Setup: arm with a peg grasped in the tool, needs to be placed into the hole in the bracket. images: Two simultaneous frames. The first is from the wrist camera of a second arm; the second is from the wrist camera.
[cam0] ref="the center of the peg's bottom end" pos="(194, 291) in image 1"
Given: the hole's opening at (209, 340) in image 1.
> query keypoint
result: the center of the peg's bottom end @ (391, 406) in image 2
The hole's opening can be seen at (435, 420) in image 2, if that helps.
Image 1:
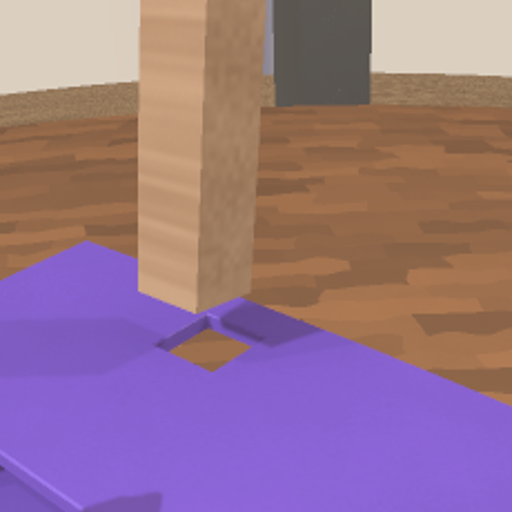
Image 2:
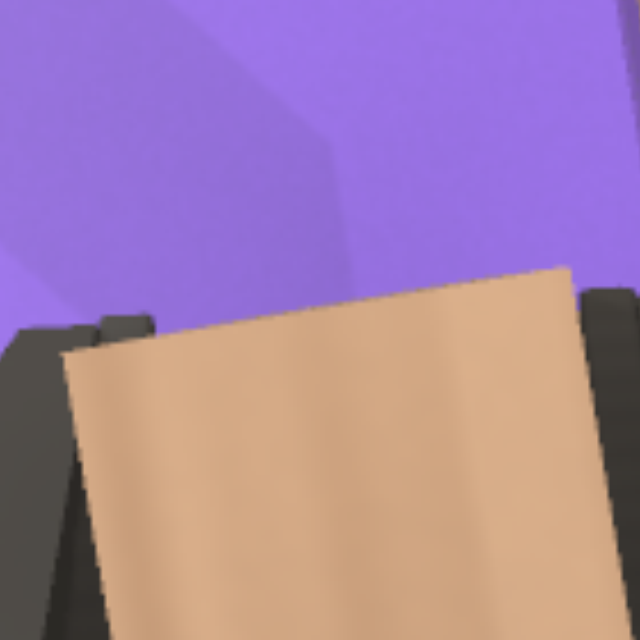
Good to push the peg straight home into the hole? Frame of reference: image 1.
Not yet. Tilt the peg's tail end 5 degrees left and 6 degrees closer to the camera, pivoting on its leading end. Move the peg 2 mm right. Then push it straight in.

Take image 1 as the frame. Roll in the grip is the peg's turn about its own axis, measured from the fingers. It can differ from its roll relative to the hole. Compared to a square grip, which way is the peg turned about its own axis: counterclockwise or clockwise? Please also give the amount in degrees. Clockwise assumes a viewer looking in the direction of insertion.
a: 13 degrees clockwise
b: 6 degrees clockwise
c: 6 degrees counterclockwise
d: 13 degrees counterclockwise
c
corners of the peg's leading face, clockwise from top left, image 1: (137, 291), (192, 271), (250, 292), (196, 314)
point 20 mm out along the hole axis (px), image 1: (203, 229)
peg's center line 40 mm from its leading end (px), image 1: (202, 38)
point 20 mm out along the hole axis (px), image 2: (390, 451)
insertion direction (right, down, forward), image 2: [0.19, -0.06, 0.98]
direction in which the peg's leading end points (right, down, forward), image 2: [0.06, -0.04, 1.00]
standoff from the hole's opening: 9 mm
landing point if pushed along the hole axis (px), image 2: (412, 394)
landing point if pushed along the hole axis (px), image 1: (197, 340)

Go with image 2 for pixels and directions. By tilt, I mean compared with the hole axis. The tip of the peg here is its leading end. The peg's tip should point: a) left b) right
b

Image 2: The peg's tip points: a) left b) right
a

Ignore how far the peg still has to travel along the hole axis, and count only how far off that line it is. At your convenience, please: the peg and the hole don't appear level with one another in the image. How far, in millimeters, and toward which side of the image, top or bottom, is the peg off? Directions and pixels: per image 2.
Toward the top, 2 mm

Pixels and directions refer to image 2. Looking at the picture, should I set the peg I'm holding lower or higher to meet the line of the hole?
lower
